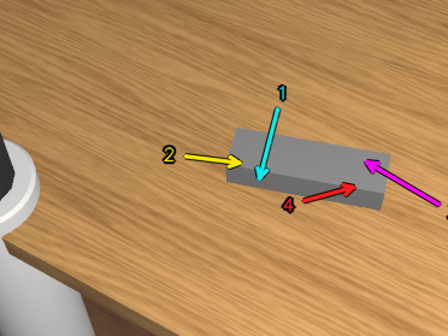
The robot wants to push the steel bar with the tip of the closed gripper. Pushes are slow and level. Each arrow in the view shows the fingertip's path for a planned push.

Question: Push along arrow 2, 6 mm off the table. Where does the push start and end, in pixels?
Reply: From [185, 156] to [239, 162]

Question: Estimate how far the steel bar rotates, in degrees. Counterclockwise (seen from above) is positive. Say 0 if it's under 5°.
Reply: 0
